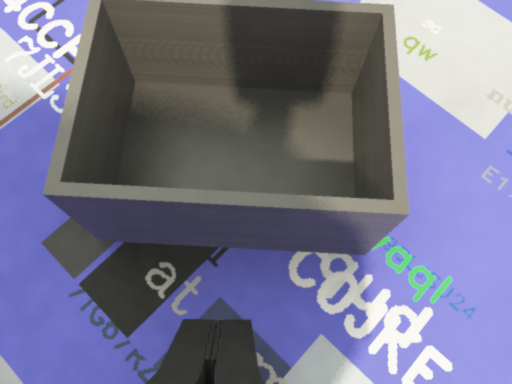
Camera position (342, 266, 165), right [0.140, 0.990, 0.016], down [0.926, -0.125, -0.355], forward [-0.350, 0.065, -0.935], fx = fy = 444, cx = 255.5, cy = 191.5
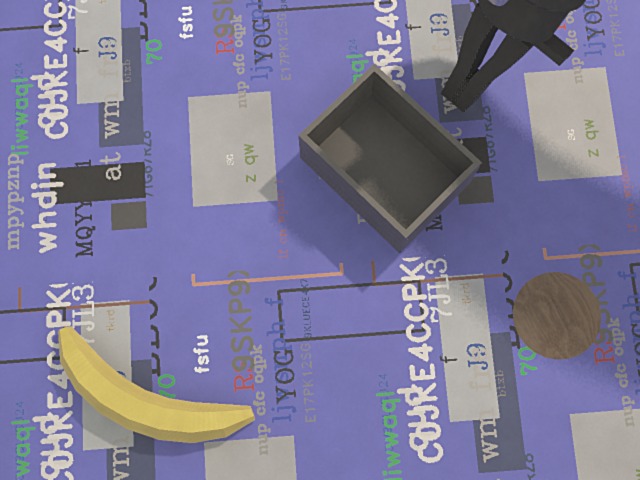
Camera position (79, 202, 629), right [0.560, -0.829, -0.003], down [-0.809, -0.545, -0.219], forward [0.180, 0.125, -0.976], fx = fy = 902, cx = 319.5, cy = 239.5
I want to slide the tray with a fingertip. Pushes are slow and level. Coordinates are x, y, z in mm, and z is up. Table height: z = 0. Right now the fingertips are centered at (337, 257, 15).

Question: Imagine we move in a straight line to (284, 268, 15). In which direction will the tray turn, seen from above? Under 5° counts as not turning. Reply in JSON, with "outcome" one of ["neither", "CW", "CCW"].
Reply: {"outcome": "neither"}

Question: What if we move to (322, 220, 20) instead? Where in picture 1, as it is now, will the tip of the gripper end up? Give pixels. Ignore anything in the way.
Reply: (95, 317)
